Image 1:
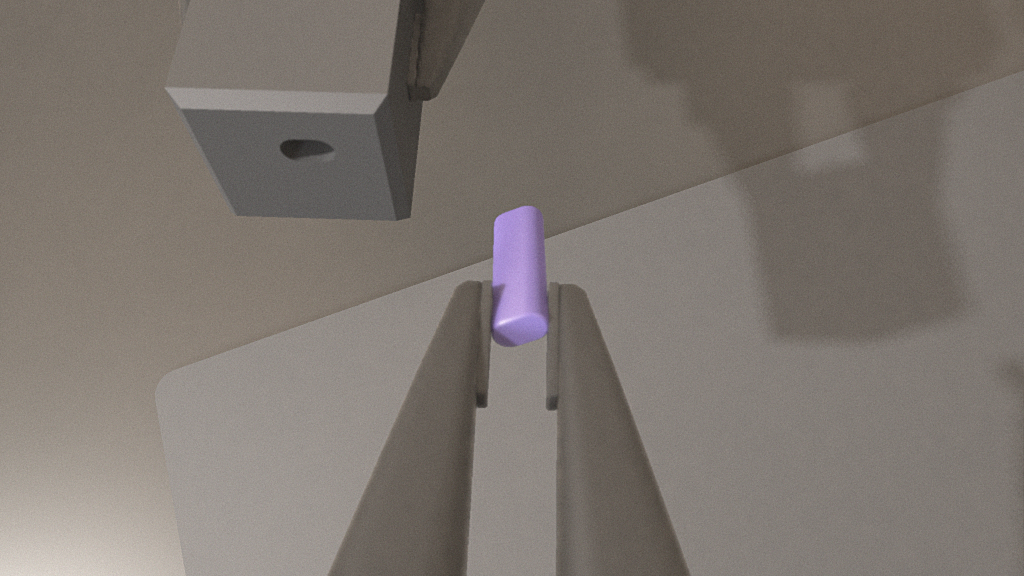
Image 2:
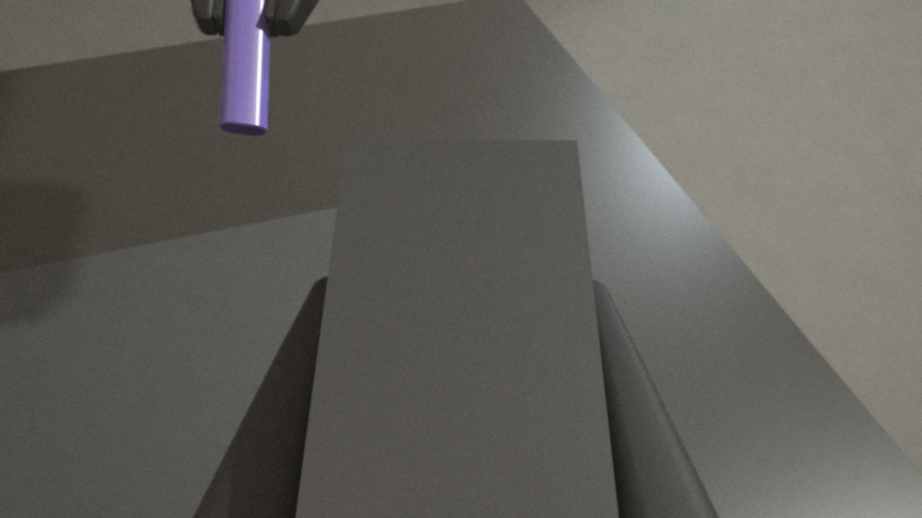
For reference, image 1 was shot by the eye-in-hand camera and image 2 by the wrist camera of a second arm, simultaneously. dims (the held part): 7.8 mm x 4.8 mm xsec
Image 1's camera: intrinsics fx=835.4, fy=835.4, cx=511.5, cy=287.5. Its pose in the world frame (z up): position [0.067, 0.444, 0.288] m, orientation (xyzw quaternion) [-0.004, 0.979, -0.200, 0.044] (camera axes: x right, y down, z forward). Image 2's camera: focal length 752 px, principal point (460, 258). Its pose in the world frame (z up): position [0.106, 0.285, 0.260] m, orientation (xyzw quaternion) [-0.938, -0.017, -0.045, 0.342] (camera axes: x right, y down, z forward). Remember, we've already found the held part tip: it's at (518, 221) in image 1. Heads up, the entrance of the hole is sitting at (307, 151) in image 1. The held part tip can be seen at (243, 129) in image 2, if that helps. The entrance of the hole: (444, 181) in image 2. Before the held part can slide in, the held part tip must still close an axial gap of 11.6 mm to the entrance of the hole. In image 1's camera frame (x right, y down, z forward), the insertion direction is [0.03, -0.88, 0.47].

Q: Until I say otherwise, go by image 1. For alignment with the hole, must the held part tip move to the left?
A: Yes
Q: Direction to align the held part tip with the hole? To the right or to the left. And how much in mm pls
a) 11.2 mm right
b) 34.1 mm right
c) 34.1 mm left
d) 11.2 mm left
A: c
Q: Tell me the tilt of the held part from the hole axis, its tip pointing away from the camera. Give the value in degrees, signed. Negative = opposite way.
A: 24
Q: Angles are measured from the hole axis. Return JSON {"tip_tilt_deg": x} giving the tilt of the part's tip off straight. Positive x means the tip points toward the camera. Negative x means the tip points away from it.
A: {"tip_tilt_deg": -24}
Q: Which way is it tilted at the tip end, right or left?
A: right
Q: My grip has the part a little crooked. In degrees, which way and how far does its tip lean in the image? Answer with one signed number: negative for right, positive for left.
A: -2°
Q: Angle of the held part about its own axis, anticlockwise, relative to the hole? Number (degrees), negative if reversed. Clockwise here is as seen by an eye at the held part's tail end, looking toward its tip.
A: 24
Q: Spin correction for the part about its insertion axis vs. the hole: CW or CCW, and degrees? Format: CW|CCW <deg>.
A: CW 24
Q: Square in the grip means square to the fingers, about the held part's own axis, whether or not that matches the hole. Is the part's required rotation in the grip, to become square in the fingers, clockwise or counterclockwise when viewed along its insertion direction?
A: Clockwise
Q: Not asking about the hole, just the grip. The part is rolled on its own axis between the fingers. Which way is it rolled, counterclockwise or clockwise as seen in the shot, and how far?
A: Counterclockwise, 24°
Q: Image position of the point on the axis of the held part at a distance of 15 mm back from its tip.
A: (519, 280)
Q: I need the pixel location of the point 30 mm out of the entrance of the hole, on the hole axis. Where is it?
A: (277, 318)
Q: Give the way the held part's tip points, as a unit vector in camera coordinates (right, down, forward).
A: [0.00, -0.62, 0.78]
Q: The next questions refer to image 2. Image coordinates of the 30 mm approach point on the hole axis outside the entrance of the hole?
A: (448, 57)
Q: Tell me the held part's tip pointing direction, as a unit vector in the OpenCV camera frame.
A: [0.02, 0.98, -0.20]
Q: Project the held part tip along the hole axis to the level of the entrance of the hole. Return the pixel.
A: (230, 181)
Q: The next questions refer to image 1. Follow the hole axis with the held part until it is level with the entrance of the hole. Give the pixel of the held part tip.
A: (520, 160)
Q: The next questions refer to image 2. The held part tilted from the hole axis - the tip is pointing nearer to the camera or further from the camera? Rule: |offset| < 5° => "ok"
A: Further
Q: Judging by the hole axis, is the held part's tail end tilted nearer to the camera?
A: Yes
